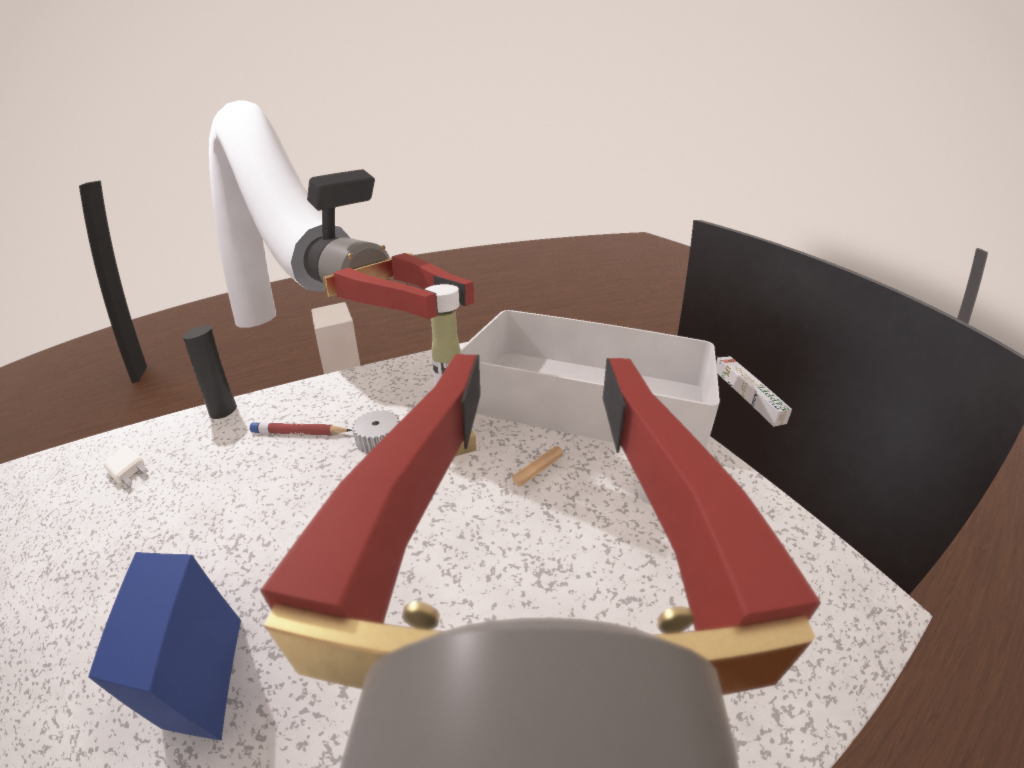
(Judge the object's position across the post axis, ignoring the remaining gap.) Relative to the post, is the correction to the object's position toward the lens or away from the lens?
Away from the lens
